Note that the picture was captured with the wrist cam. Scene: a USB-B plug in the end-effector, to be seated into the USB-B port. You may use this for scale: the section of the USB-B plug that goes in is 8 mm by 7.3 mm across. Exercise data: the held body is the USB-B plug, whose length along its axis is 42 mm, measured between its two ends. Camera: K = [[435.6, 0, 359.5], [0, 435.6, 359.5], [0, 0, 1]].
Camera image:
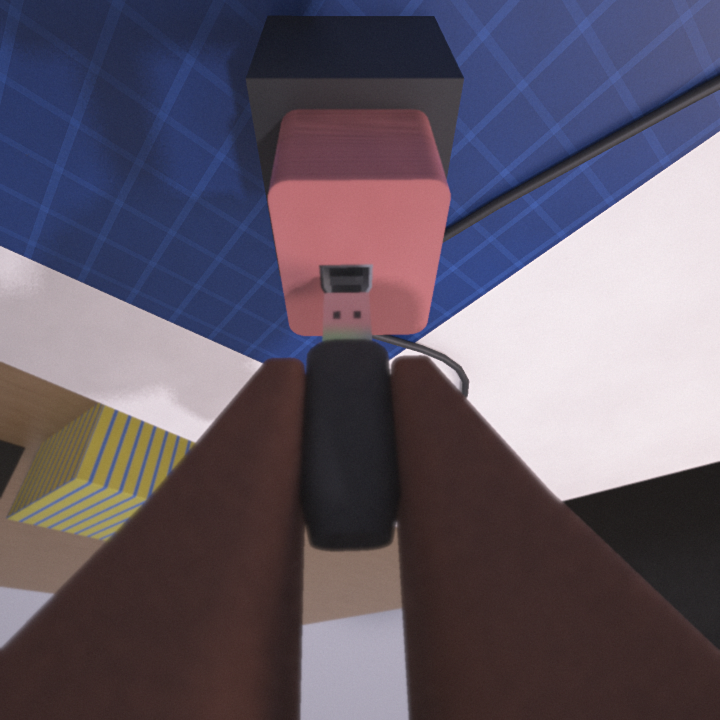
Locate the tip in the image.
[346, 306]

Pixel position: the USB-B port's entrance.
[346, 283]

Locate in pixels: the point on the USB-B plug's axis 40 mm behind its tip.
[350, 528]

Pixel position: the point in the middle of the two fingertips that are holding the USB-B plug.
[348, 382]

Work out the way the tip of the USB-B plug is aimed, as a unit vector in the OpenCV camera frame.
[-0.03, -0.78, 0.62]

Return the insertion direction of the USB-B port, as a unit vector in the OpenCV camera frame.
[-0.03, -0.78, 0.62]

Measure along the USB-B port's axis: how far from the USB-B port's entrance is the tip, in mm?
6.4 mm

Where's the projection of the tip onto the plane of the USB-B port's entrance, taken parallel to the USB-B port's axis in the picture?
[346, 283]

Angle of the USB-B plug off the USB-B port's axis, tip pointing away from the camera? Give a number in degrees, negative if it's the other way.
0
